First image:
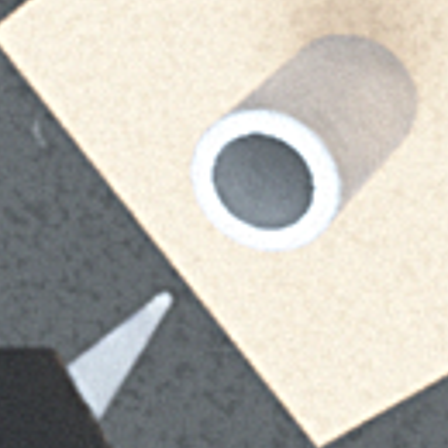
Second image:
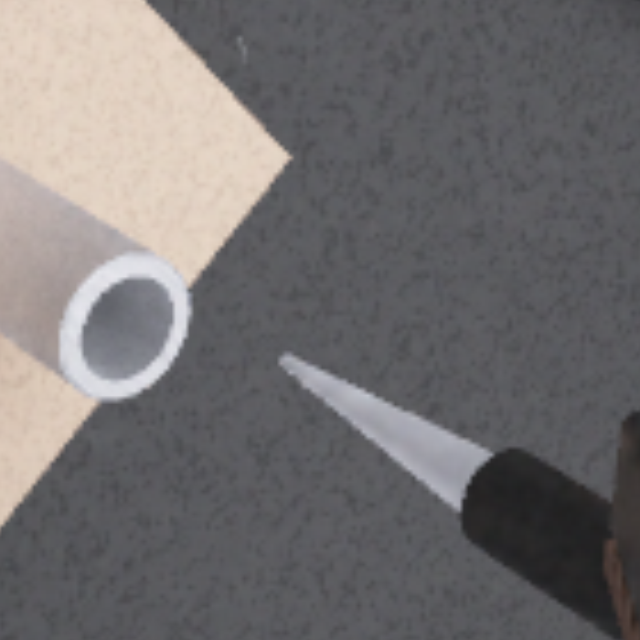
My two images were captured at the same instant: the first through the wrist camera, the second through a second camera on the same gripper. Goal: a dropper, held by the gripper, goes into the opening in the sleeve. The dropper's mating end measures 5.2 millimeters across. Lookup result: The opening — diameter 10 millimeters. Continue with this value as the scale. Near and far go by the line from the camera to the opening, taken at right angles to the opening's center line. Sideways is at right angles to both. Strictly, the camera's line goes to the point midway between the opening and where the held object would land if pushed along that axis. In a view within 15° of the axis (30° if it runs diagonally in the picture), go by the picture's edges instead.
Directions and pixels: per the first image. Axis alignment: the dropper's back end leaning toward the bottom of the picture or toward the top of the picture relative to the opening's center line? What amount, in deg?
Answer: Down, 1°
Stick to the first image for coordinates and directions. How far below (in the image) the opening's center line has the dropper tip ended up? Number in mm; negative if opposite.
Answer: 5
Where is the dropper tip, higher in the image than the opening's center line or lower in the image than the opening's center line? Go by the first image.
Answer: Lower
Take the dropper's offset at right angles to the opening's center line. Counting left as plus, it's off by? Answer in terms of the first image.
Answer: 2 mm
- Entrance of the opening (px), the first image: x=262, y=181
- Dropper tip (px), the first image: x=164, y=299
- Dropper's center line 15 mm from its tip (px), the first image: x=106, y=364
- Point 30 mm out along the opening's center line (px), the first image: x=153, y=288
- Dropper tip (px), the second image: x=285, y=360
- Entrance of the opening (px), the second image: x=128, y=328
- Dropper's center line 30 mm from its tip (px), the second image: x=524, y=513
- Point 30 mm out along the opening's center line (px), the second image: x=330, y=465
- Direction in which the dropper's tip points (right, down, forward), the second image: [-0.57, -0.21, 0.79]
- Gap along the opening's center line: 21 mm
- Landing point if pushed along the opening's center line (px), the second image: x=148, y=274
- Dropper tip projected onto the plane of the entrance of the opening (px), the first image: x=238, y=225
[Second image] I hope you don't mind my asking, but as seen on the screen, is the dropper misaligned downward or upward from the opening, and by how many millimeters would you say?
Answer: Upward, 5 mm
